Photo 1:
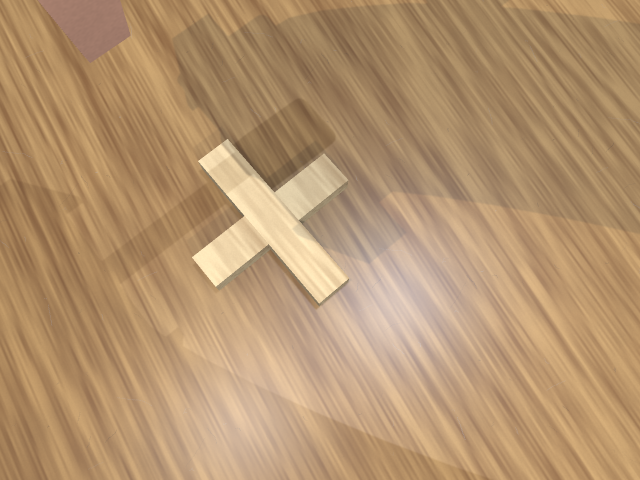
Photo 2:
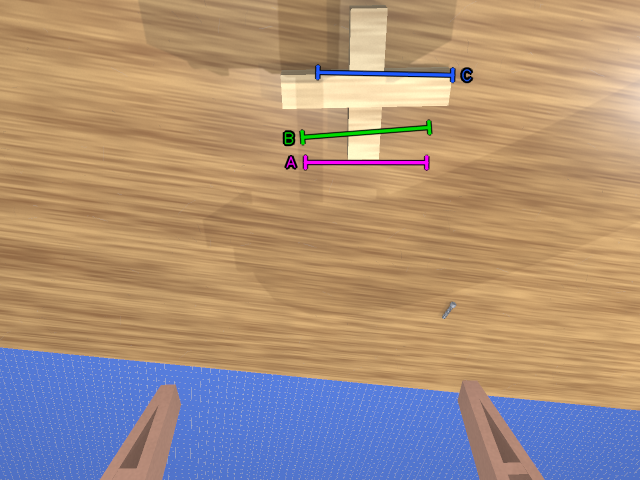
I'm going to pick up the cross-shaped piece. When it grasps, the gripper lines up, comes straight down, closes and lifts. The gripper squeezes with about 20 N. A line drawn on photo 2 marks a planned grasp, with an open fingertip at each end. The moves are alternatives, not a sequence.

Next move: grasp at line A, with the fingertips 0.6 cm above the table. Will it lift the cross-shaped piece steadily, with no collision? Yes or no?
No

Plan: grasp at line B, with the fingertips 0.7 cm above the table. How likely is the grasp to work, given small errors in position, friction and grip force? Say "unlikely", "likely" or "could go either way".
likely
